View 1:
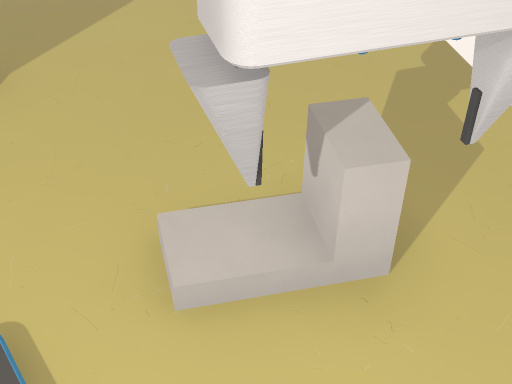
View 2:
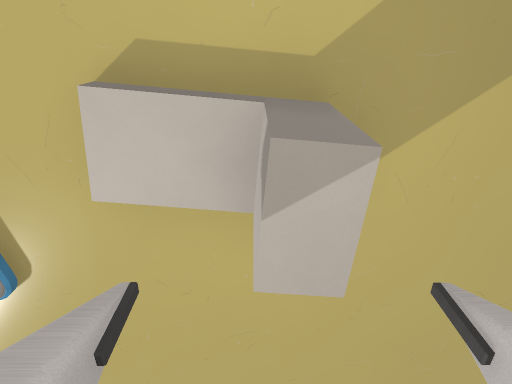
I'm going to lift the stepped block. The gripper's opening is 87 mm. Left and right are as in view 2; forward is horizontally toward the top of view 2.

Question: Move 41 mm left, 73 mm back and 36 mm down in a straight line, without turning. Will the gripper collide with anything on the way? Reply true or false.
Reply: false
